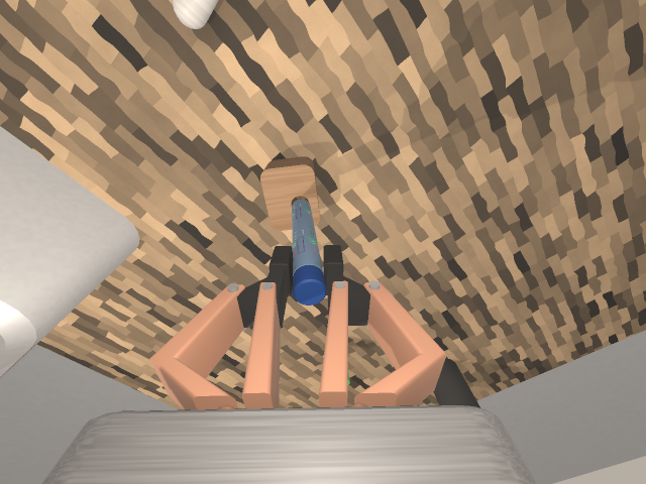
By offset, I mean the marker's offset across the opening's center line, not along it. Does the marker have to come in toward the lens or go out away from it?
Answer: out

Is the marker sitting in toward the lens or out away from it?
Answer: in

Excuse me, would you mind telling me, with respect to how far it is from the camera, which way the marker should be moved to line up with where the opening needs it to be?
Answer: Farther from the camera

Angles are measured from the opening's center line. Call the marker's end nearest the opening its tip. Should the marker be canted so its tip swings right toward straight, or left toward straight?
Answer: Right

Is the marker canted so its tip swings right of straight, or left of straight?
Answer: Left
